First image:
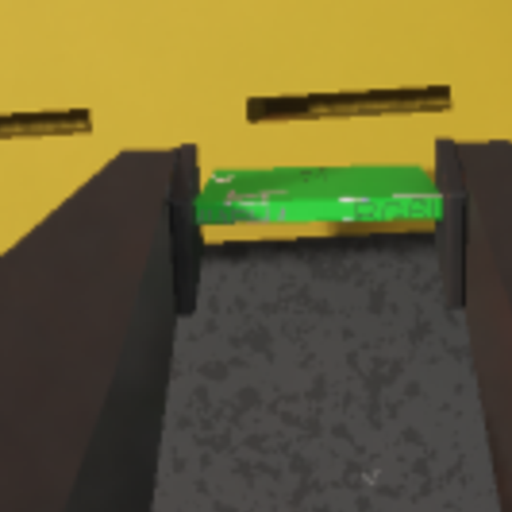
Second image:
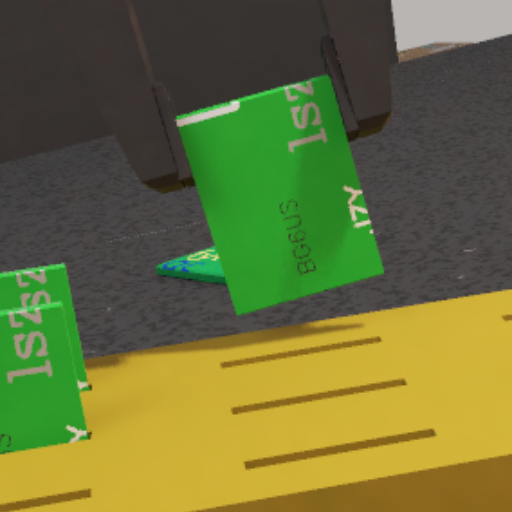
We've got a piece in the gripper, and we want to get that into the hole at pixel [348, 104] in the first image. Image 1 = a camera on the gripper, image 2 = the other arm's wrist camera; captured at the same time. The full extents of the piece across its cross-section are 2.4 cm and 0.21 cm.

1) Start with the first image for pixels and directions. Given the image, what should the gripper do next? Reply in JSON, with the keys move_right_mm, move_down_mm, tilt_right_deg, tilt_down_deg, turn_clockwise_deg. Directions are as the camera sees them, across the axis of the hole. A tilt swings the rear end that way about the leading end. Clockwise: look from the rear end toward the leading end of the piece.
{"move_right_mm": 2.8, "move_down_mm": -7.8, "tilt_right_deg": -8, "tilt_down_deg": 1, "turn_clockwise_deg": -3}
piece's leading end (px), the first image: (317, 175)
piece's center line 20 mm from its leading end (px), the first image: (318, 196)
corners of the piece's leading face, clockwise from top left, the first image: (214, 169), (419, 163), (419, 181), (215, 186)
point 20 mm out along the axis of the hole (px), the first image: (326, 117)
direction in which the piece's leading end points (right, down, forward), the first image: [-0.02, -0.11, 0.99]
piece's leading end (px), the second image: (310, 293)
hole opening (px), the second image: (301, 352)
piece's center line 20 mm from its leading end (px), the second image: (274, 171)
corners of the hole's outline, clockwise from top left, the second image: (219, 362), (379, 336), (382, 341), (221, 368)
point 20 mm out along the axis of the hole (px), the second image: (282, 225)
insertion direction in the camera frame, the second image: [0.11, 0.94, 0.33]
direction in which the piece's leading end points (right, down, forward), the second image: [0.24, 0.91, 0.35]
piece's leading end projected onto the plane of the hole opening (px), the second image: (316, 335)
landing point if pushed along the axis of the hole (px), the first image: (325, 168)
